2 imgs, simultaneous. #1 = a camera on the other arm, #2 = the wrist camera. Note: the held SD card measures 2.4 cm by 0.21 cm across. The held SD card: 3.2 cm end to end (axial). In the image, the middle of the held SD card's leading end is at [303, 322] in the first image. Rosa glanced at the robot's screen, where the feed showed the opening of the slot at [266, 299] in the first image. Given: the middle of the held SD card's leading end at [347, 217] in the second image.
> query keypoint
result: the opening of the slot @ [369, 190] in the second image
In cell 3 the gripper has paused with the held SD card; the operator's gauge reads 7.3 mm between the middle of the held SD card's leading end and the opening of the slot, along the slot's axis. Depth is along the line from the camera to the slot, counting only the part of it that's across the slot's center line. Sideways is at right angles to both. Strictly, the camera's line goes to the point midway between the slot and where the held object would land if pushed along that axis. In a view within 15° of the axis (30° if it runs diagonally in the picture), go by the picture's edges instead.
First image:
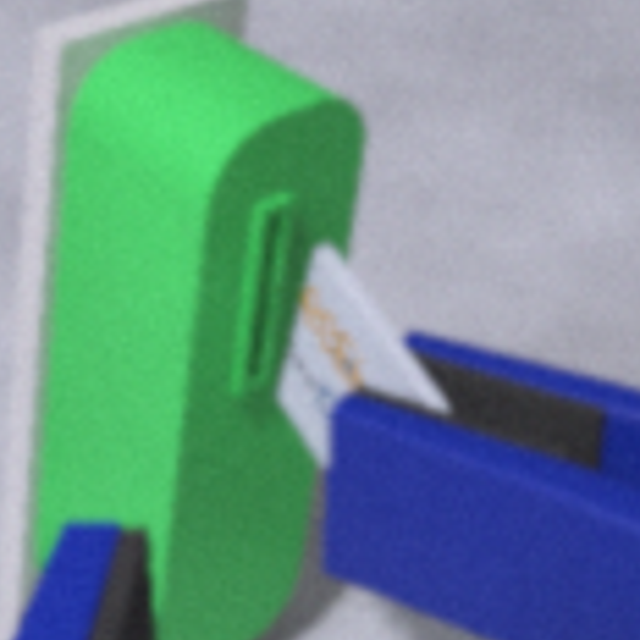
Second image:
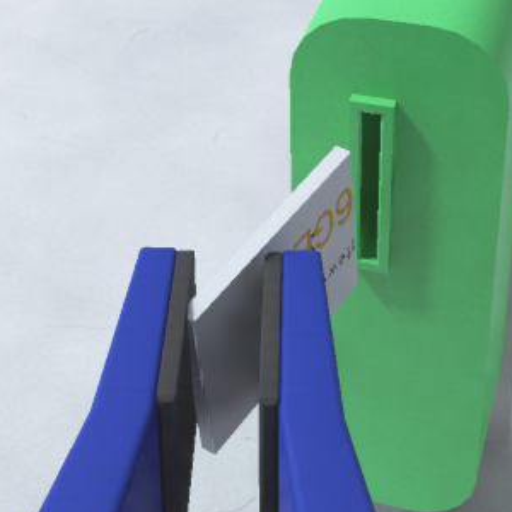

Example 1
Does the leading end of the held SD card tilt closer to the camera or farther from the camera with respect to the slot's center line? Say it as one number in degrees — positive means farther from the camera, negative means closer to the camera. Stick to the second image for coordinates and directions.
-12

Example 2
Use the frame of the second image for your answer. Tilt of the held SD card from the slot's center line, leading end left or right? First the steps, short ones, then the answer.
Leading end at [347, 217]
30 mm back along its center line: [207, 376]
If it were straight, that would be at [283, 382]
The difference has a component of 74.1 px left
At about 8.95 px/mm, that's 74.1 / 8.95 = 8.3 mm
Its rear end leans asin(8.3 / 30) = 16° that way, so its leading end points right
=> Right
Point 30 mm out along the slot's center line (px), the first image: [445, 413]
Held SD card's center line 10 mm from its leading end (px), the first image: [339, 374]
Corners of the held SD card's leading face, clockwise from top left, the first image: [315, 246], [330, 244], [292, 393], [277, 396]
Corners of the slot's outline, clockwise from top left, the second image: [361, 113], [380, 116], [376, 263], [358, 259]
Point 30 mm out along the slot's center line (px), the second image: [310, 345]
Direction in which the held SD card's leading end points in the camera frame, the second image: [0.61, -0.54, 0.58]
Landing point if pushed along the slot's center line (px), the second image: [361, 183]
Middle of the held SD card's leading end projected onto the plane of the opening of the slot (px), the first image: [261, 295]
